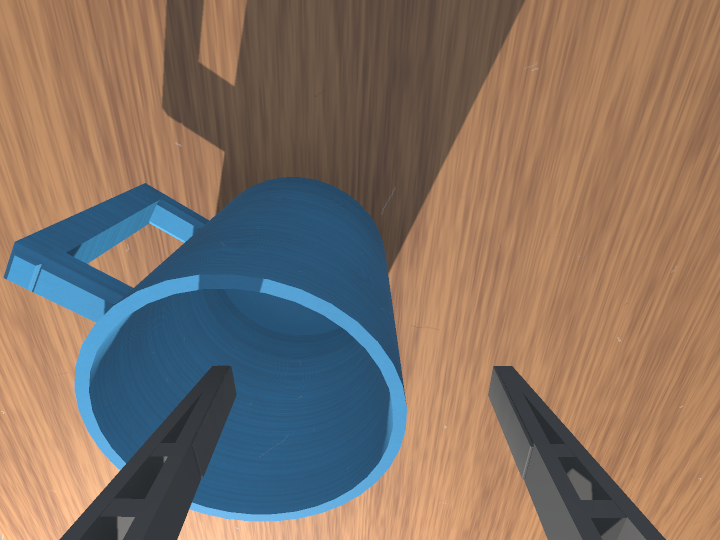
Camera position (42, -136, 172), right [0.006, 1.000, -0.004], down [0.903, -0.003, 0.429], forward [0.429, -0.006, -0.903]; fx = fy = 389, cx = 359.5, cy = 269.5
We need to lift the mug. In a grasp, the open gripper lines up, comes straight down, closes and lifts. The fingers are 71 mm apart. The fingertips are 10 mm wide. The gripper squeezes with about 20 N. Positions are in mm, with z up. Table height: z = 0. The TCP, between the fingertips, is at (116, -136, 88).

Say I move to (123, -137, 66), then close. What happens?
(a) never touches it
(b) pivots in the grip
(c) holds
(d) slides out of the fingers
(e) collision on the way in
c

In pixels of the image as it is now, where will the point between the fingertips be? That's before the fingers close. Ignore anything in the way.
(360, 350)

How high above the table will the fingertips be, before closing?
66 mm
